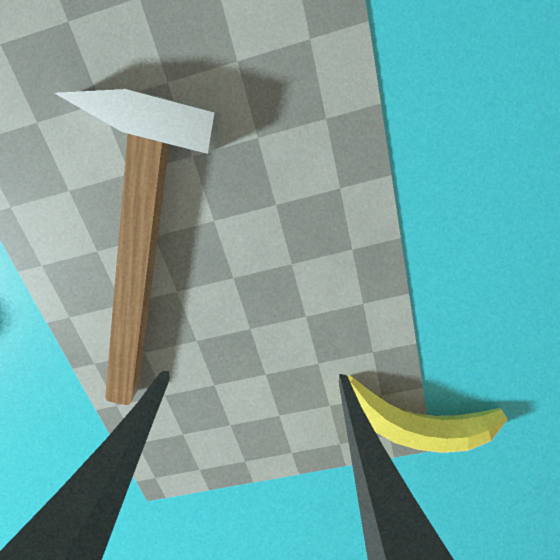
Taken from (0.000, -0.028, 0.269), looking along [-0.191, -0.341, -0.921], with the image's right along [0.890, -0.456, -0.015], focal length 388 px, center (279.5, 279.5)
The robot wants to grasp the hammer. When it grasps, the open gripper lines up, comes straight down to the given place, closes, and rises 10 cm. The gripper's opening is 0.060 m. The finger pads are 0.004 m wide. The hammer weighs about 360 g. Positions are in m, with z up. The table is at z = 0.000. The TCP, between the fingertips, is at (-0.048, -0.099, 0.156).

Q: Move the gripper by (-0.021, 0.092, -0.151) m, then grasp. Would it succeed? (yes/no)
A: yes

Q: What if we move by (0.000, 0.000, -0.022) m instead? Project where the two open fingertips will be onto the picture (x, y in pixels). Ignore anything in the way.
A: (184, 341) and (332, 344)

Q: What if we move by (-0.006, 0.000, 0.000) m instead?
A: (155, 380) and (323, 383)

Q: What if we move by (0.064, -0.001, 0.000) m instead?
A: (336, 302) and (523, 305)

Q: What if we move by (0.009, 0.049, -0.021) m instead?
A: (132, 228) and (300, 230)

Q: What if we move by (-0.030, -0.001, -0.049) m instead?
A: (146, 336) and (270, 338)
